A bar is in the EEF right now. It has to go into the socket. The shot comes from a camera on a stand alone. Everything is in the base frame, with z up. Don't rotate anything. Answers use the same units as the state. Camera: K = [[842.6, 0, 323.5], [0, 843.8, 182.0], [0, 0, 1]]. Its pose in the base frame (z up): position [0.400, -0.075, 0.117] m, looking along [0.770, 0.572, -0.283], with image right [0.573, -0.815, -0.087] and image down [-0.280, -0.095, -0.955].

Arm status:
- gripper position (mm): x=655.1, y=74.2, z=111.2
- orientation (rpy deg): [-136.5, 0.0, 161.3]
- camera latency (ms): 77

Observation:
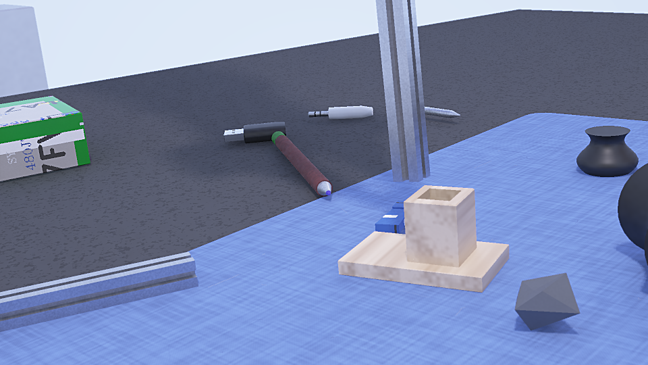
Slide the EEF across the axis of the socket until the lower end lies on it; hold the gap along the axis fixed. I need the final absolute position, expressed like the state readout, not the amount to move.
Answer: x=648.5, y=59.9, z=111.2
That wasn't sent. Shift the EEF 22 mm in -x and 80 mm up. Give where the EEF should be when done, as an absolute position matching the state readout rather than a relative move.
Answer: x=633.1, y=74.2, z=191.2
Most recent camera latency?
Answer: 77 ms
